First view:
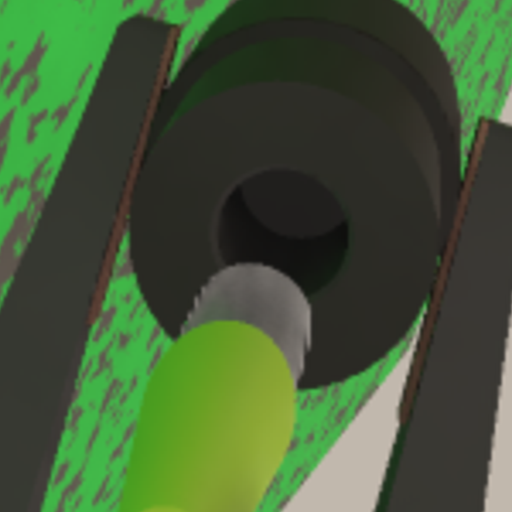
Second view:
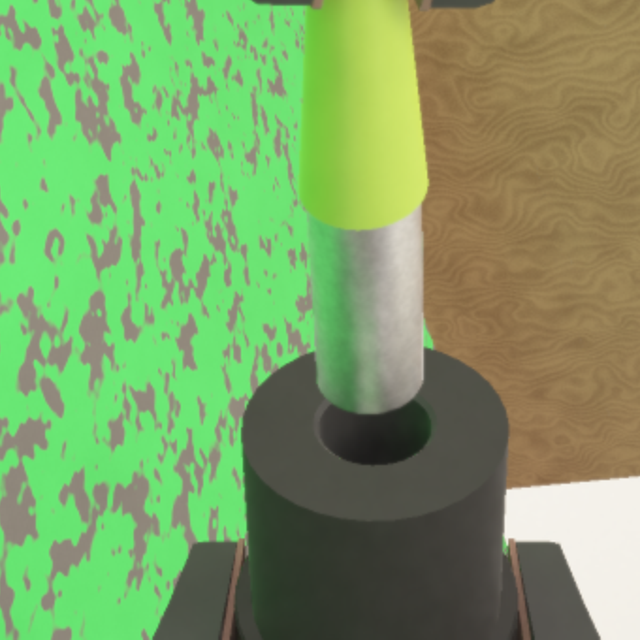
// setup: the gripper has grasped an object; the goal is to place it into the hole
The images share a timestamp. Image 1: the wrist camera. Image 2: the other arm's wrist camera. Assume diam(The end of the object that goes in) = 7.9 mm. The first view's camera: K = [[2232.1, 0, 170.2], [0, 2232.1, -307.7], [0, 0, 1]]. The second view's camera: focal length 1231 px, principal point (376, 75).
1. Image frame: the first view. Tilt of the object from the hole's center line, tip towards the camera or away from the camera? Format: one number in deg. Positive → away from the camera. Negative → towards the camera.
-2
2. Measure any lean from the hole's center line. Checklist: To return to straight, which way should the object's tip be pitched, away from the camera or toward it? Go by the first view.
The tip should be pitched 2° away from the camera.
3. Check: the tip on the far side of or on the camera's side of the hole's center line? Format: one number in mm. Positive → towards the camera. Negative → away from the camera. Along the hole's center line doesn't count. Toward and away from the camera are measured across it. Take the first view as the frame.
-4.0
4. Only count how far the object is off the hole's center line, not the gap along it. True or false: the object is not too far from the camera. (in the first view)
False
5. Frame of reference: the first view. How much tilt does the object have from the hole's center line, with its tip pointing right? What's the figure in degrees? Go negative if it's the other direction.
1
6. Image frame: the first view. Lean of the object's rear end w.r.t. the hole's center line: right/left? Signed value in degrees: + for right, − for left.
-1
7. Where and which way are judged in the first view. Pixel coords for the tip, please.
(252, 321)
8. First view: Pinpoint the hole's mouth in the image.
(282, 236)
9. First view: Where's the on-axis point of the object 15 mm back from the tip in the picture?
(221, 404)
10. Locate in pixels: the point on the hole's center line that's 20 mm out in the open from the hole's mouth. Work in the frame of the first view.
(255, 322)
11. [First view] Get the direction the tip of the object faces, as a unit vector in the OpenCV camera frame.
[0.16, -0.04, 0.99]
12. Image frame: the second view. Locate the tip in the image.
(370, 379)
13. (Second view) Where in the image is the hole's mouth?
(375, 421)
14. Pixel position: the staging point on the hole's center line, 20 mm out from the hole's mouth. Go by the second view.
(373, 203)
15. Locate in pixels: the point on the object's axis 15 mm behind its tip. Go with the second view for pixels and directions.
(364, 207)
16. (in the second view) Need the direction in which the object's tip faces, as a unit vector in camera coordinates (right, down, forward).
[0.03, 0.90, 0.44]
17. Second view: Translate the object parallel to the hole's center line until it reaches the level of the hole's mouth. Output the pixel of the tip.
(371, 456)
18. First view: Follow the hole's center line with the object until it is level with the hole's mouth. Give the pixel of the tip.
(262, 290)
